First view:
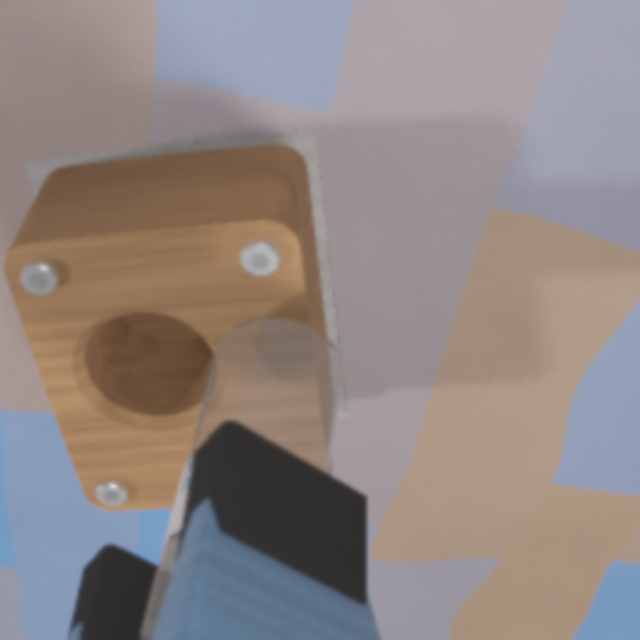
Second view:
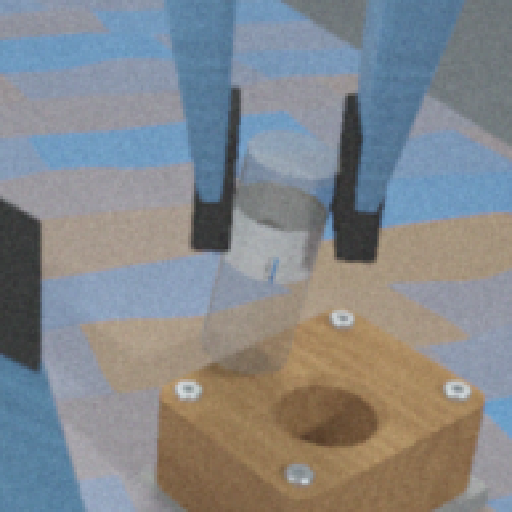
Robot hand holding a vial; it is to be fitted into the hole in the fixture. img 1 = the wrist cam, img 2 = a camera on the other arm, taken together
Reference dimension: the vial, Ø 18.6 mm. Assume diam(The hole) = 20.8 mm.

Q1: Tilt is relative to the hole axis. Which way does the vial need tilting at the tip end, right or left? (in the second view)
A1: Right
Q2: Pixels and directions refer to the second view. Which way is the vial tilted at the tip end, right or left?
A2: Left
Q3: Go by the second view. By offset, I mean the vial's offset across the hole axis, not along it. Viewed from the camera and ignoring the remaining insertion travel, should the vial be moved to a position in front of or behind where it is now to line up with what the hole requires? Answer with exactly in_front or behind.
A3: in_front
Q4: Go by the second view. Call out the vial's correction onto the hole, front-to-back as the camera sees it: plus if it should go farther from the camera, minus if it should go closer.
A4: -11.5 mm
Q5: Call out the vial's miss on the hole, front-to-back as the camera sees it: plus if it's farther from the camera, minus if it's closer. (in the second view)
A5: +11.5 mm
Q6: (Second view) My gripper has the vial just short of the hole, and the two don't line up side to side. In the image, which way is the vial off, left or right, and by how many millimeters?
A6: Left, 18.3 mm
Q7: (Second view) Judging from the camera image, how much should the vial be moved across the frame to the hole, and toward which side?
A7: 18.3 mm toward the right
